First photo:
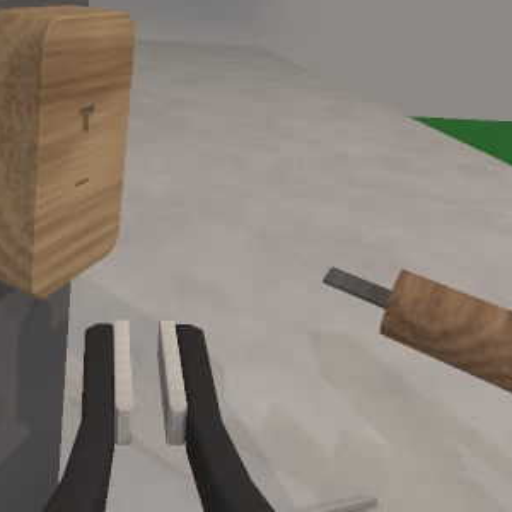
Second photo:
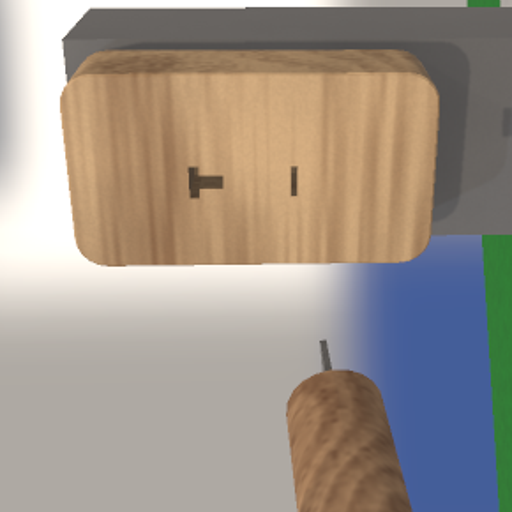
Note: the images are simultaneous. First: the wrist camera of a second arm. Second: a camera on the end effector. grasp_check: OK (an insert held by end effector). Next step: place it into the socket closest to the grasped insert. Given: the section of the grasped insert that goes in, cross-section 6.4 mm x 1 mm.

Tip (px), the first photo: (327, 274)
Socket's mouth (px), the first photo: (82, 183)
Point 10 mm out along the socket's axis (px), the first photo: (111, 192)
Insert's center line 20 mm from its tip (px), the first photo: (423, 314)
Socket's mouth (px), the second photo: (294, 181)
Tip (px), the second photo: (324, 357)
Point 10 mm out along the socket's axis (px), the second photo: (295, 199)
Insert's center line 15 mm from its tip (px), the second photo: (336, 423)
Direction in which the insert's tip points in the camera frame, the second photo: [-0.10, -0.47, 0.88]
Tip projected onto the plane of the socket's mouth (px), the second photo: (307, 182)
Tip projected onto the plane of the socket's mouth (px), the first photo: (81, 192)
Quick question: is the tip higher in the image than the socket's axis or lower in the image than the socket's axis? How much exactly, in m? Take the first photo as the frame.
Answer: 0.003 m lower
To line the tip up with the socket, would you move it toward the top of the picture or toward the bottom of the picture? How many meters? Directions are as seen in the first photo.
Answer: 0.003 m up
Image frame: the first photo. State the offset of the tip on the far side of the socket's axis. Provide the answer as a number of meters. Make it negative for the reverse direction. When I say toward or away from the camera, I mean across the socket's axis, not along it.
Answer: 0.001
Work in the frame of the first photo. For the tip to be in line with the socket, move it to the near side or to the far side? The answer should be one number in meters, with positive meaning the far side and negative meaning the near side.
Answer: -0.001
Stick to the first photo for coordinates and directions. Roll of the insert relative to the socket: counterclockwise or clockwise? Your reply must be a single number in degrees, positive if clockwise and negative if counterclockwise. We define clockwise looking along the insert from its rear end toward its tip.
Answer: -5
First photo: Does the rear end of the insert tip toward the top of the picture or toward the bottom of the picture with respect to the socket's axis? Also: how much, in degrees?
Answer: 4° down
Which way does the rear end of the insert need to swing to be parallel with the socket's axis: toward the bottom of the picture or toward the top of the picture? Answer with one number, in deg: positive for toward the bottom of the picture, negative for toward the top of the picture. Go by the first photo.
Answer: -4
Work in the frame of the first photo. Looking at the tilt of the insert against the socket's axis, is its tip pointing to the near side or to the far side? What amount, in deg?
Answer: 1° to the far side
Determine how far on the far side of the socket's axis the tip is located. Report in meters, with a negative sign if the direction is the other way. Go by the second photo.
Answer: 0.000
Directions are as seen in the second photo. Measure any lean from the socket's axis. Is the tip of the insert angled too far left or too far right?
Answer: Too far left
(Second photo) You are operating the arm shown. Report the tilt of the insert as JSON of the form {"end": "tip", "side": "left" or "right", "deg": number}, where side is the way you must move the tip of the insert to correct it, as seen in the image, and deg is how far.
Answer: {"end": "tip", "side": "right", "deg": 3}
